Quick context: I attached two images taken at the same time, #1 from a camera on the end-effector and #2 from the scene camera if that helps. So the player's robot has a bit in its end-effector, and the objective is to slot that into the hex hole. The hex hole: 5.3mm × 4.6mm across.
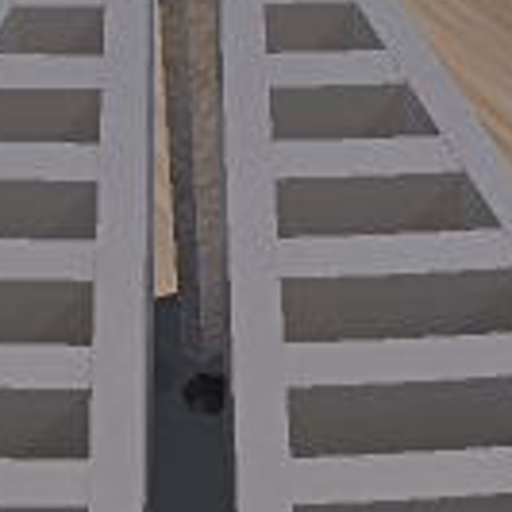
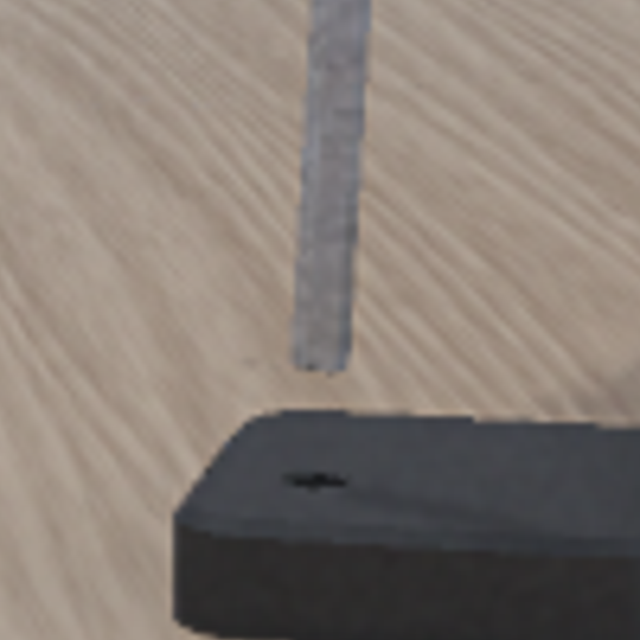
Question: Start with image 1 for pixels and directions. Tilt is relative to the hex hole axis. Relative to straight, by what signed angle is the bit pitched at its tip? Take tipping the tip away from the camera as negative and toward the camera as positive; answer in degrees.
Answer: -4.0°
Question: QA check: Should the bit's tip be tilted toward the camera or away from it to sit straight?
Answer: The tip should be tilted 4.0° toward the camera.
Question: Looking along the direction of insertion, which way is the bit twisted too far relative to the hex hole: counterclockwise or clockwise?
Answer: clockwise
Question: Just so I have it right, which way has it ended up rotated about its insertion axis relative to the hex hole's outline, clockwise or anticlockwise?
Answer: Clockwise
